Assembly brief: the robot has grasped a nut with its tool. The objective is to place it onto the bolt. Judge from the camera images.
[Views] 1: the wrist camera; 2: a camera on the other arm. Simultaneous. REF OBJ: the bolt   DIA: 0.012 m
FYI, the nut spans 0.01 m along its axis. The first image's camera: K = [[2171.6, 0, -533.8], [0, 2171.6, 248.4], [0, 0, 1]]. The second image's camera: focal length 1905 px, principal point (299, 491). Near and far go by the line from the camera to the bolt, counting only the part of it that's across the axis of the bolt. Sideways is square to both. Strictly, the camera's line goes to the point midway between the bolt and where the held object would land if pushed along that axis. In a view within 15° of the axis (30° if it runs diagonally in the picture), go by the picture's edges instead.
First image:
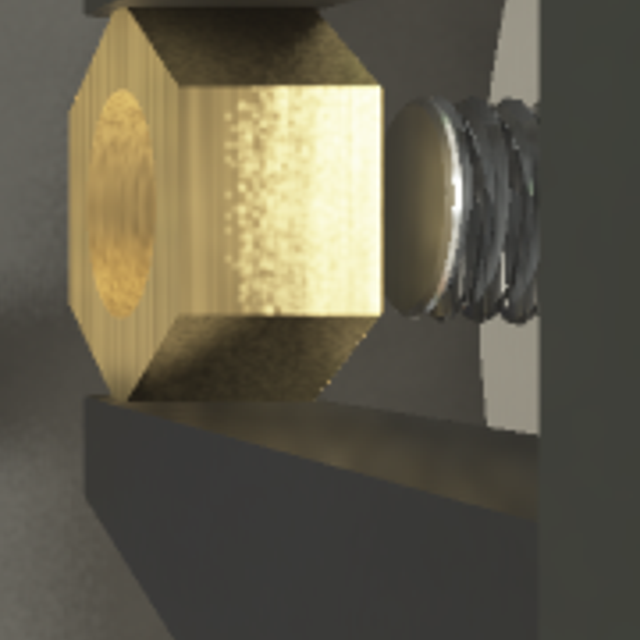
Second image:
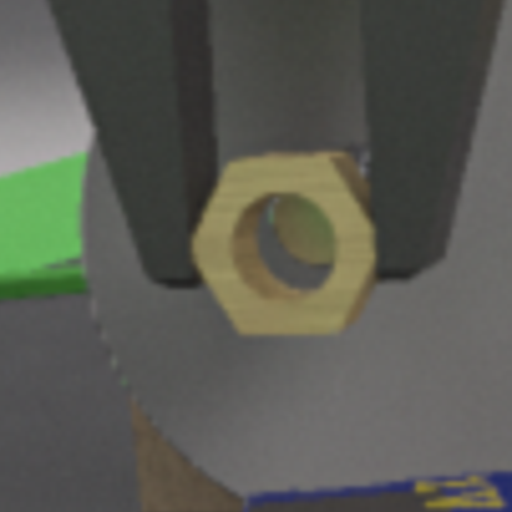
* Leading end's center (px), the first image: (310, 204)
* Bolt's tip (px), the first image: (406, 207)
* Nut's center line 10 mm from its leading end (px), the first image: (123, 204)
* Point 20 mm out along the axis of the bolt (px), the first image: (19, 193)
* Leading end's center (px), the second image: (307, 238)
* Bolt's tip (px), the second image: (317, 217)
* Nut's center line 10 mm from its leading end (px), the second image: (284, 247)
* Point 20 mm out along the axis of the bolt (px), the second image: (264, 248)
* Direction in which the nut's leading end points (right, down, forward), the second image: [0.26, -0.22, 0.94]
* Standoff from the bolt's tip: 4.4 mm
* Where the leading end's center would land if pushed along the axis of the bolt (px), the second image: (318, 232)
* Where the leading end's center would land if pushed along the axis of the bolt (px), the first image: (395, 207)
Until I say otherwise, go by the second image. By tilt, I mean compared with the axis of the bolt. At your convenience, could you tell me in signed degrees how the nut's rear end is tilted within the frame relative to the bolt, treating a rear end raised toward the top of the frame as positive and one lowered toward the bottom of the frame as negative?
+3°
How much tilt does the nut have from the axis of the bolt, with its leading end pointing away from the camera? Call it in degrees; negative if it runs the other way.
4
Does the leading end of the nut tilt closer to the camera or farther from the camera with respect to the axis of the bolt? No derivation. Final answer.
Farther
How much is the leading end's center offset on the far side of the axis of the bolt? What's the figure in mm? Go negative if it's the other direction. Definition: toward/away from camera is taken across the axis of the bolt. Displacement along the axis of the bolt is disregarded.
0.8
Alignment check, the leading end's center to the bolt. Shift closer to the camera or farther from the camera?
Closer
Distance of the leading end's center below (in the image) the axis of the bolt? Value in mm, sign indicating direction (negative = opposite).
1.5
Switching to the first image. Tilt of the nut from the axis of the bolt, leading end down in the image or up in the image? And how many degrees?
2° up
